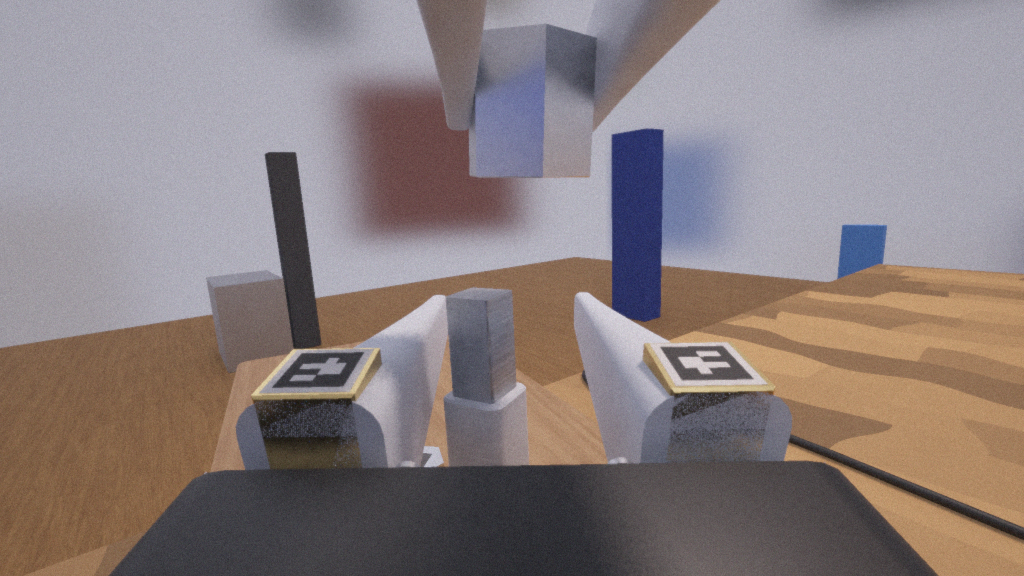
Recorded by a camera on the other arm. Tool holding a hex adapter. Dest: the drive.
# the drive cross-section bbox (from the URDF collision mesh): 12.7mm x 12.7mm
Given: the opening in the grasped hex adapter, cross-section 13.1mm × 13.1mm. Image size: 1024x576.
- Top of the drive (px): (479,293)
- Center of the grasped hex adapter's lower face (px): (527,176)
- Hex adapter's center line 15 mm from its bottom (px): (528,107)
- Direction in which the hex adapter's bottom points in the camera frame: [0.00, 0.97, 0.25]
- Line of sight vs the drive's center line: 78.5°
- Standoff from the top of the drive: 27.8 mm
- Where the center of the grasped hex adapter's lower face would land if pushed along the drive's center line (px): (531,294)
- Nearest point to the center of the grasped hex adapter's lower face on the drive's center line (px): (472,180)
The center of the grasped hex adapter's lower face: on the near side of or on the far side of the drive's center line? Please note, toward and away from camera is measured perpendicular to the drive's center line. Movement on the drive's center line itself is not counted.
Near side
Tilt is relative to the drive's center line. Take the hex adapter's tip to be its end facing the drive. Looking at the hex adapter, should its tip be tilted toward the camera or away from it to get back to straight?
toward
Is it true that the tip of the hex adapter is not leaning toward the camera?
Yes
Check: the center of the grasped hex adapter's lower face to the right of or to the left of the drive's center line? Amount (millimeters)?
13.0 mm right
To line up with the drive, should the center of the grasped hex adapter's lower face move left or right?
Left
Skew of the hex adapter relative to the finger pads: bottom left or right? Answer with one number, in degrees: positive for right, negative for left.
0.0
